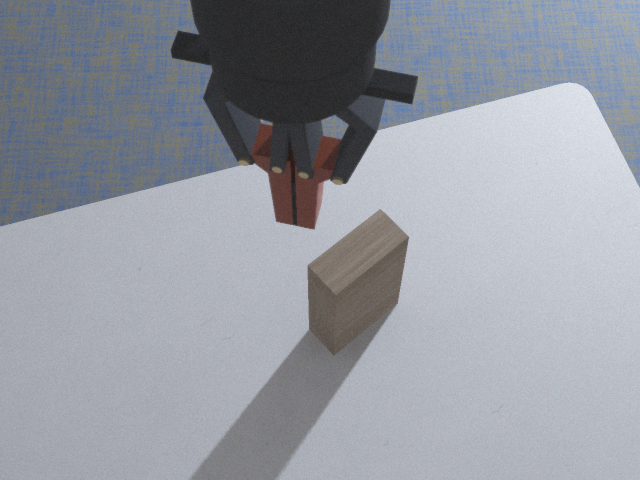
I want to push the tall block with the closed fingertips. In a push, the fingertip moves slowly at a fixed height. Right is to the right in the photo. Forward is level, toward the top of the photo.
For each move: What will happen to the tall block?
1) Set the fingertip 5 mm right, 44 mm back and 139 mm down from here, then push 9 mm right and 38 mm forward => It slides, and turns clockwise by about 10° (seen from above).
